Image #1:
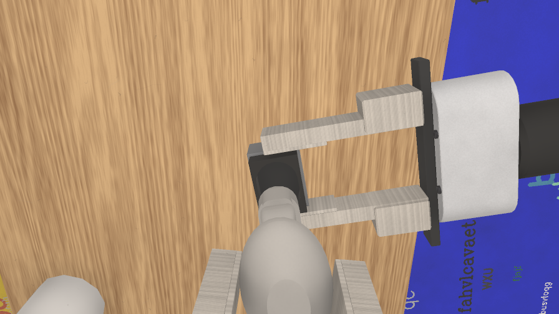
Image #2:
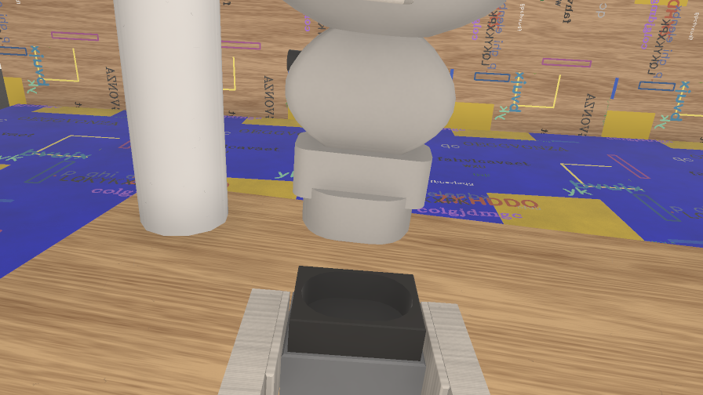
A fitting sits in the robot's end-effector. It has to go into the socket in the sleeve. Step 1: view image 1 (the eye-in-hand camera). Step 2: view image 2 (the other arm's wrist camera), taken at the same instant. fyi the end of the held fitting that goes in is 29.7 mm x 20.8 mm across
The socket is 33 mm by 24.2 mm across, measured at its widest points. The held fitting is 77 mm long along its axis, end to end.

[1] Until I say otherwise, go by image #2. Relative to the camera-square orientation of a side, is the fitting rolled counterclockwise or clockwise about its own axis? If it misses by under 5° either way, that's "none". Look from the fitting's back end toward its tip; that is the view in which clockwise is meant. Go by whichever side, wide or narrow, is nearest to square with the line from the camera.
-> none
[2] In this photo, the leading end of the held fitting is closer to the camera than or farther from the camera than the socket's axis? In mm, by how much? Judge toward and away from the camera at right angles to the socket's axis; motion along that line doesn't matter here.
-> closer, 0.3 mm
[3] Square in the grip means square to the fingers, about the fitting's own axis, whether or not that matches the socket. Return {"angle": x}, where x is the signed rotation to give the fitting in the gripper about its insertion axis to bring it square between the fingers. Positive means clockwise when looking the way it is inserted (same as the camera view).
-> {"angle": 13}
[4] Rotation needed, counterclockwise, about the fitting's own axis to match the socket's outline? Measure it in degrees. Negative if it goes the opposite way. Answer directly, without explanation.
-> 3
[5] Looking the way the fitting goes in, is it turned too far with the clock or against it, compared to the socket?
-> With it
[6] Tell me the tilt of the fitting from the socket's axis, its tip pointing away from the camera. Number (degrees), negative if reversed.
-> 3
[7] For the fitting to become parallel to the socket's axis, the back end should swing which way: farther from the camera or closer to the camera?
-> farther
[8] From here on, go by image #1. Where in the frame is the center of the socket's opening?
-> (278, 188)
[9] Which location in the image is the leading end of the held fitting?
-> (279, 210)
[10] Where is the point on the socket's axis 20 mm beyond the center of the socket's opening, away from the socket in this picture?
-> (278, 203)
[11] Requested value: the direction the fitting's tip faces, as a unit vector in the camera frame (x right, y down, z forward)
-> [-0.05, -0.32, 0.95]
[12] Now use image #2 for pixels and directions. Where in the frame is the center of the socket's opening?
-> (357, 294)
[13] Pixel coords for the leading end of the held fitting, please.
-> (355, 224)
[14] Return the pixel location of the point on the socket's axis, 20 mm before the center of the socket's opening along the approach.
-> (364, 234)
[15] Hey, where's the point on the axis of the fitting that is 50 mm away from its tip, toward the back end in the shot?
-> (376, 37)
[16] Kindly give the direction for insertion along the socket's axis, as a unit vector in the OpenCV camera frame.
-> [-0.09, 0.92, 0.39]
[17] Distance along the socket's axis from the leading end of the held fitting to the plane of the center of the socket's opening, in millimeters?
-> 23.1 mm
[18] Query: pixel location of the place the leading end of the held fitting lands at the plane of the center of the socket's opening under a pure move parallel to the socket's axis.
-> (347, 293)
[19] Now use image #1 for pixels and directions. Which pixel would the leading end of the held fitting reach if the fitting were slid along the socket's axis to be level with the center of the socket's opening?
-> (279, 192)
